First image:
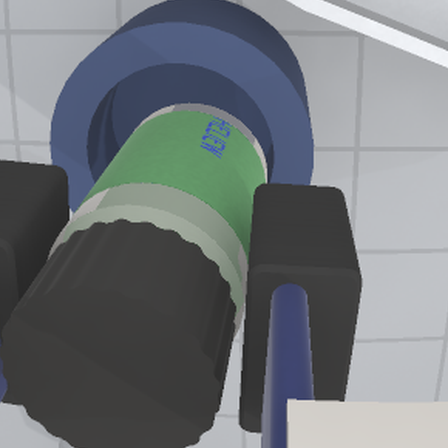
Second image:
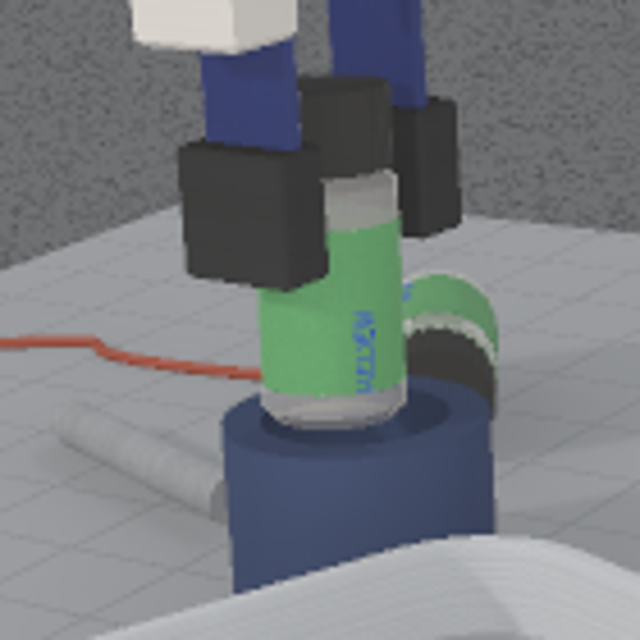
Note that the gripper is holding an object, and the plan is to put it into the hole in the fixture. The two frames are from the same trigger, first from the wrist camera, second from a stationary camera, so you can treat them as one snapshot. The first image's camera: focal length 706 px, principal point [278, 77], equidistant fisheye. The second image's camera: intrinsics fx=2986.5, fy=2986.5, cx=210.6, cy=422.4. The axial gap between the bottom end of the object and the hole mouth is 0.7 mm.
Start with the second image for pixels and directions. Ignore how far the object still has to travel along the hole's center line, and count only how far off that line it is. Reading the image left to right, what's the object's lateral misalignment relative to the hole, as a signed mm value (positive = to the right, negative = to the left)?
-2.8 mm
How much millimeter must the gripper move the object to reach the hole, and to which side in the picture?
2.8 mm to the right
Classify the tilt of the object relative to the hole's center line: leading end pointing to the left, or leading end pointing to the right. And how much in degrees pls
left, 1°
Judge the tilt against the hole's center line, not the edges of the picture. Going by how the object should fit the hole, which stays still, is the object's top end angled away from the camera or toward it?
The top end is angled 3 degrees away from the camera.
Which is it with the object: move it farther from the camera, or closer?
Move it farther from the camera, 1.3 mm.
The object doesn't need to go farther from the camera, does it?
Yes, it does.
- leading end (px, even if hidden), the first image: [196, 167]
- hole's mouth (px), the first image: [178, 155]
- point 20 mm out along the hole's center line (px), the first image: [157, 214]
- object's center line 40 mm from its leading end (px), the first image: [129, 326]
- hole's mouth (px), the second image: [354, 415]
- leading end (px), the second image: [335, 414]
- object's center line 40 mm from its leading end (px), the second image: [322, 144]
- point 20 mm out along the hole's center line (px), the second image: [346, 284]
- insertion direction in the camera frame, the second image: [0.08, 0.95, 0.31]
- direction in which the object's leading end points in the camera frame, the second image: [0.06, 0.97, 0.25]
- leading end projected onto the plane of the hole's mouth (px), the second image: [336, 419]
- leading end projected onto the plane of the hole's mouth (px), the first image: [197, 165]
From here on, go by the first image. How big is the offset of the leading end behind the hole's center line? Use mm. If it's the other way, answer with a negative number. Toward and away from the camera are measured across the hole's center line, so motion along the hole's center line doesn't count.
0.5
